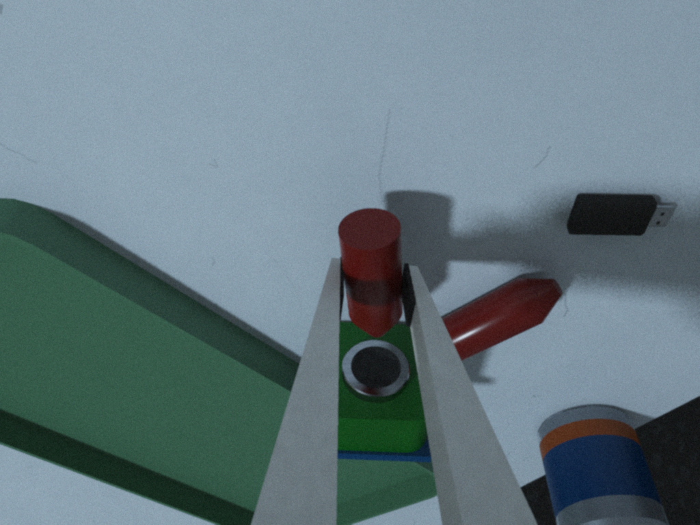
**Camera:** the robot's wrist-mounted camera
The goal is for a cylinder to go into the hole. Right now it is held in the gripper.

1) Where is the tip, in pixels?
(377, 330)

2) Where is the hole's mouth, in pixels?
(375, 366)

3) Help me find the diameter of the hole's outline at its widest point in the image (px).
50 px

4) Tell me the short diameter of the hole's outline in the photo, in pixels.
42 px

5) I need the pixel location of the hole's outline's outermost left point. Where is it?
(351, 363)

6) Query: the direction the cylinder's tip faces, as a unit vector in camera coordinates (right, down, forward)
[0.08, 0.70, 0.70]

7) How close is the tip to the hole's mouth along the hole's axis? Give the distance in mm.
18.2 mm

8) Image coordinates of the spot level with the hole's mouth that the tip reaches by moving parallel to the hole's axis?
(373, 360)

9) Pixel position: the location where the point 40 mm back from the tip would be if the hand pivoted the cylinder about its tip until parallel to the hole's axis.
(385, 246)

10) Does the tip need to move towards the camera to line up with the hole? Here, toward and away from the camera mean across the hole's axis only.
Yes

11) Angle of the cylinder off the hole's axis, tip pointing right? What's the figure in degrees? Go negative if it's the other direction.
6
